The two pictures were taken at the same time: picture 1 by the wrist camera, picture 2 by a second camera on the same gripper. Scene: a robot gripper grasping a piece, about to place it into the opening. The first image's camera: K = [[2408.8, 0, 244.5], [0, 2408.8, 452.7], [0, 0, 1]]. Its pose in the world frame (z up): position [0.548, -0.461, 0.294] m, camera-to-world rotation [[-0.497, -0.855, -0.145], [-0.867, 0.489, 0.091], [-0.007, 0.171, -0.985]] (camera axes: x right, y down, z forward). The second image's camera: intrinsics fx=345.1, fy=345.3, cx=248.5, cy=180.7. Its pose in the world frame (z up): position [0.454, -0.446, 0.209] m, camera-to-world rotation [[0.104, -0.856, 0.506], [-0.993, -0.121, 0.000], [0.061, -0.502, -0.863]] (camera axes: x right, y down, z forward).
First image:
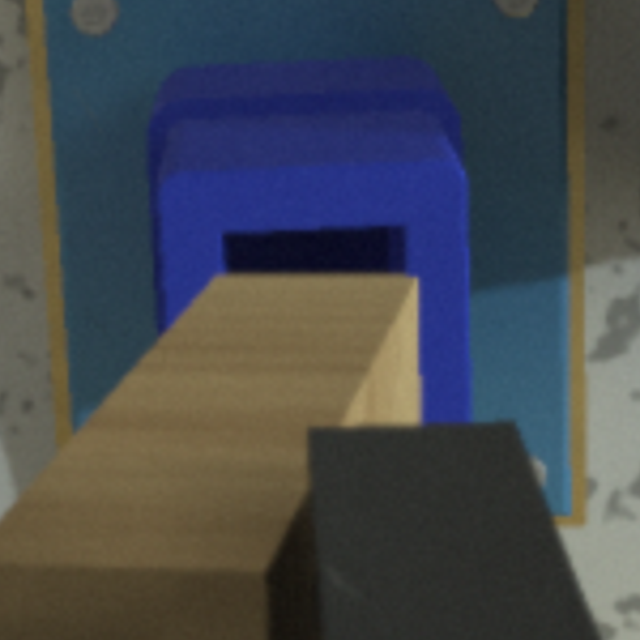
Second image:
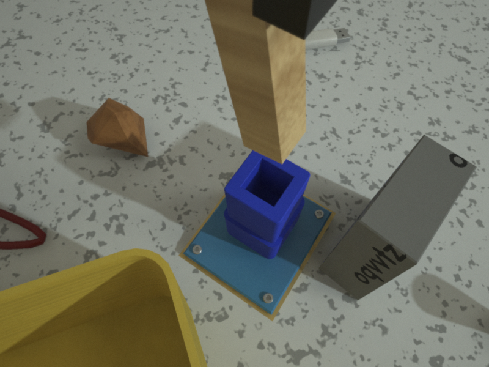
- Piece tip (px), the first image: (318, 374)
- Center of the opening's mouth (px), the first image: (316, 319)
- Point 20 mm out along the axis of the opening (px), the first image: (322, 378)
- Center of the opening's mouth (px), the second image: (267, 181)
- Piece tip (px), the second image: (274, 138)
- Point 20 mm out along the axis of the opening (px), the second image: (270, 157)
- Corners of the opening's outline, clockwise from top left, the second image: (261, 158), (294, 176), (273, 206), (240, 186)
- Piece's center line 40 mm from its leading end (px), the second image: (260, 32)
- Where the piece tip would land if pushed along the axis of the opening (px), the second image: (270, 176)
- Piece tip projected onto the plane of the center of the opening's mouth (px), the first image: (309, 290)

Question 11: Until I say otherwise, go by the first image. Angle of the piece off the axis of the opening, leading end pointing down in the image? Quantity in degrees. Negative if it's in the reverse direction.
0

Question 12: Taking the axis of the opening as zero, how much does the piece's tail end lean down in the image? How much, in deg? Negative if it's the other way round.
0

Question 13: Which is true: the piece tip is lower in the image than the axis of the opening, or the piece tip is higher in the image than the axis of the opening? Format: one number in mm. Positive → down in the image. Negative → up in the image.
-2.5

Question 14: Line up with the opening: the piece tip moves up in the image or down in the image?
Down

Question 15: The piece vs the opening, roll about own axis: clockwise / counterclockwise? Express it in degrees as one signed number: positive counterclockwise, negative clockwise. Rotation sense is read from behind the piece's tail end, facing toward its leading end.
-1

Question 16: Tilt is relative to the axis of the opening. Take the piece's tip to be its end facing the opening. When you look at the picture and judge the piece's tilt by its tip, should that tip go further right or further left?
The tip should go further left.

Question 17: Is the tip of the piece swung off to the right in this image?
Yes.
